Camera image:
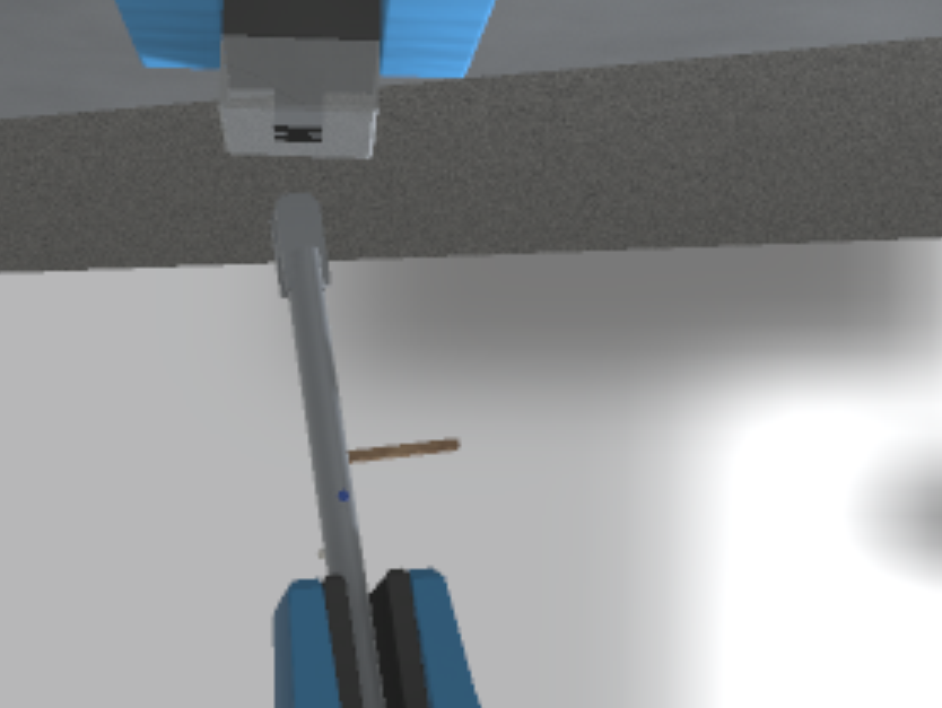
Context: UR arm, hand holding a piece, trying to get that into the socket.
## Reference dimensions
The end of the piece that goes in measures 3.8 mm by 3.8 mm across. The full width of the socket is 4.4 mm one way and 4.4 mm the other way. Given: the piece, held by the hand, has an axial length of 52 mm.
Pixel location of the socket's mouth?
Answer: (298, 134)
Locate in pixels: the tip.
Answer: (292, 197)
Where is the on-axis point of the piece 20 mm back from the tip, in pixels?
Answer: (324, 423)
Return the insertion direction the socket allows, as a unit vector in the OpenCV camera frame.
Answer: [0.05, -0.98, 0.18]
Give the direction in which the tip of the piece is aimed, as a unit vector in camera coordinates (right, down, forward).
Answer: [-0.13, -0.97, 0.19]
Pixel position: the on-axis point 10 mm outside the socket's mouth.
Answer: (293, 241)
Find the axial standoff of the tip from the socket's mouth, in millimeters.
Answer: 7.1
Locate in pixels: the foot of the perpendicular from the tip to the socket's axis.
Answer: (294, 210)
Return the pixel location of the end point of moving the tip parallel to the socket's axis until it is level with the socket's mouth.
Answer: (296, 119)
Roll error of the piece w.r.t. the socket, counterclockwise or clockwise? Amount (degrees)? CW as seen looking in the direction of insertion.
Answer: Unclear from this view: probably between 28° clockwise and 8° counterclockwise. A closer look or another angle would help.
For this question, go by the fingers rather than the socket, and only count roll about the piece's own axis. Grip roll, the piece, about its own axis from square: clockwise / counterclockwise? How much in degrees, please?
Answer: Hard to tell from this view: probably between 11° clockwise and 25° counterclockwise. I'd look again from closer, or from another side.
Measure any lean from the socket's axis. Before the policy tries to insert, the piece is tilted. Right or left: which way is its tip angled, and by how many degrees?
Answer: Left, 10 degrees
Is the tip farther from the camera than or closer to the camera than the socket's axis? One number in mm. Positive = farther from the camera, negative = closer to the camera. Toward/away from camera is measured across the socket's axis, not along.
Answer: -4.2
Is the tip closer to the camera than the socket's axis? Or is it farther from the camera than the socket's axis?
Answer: Closer
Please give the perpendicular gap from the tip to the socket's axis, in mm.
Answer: 4.2
